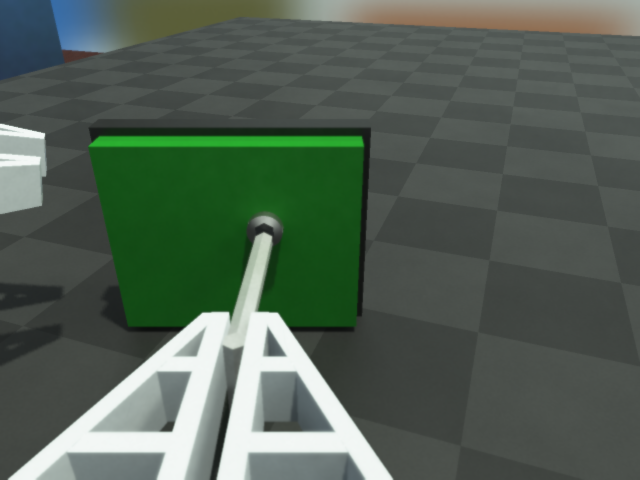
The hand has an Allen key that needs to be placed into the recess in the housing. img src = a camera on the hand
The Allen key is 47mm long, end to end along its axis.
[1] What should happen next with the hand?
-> Shift the Allen key 1.3 mm towards the camera. Then slide it straight in.

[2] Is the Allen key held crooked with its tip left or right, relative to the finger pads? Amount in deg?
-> 2° right
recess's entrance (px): [264, 232]
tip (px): [264, 240]
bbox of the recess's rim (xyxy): [255, 223, 273, 240]
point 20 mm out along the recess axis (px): [256, 273]
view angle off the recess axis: 29°
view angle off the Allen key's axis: 29°
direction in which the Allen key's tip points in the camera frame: [0.03, -0.47, 0.88]
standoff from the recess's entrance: 1.9 mm
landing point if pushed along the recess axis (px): [264, 236]
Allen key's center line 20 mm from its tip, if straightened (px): [256, 282]
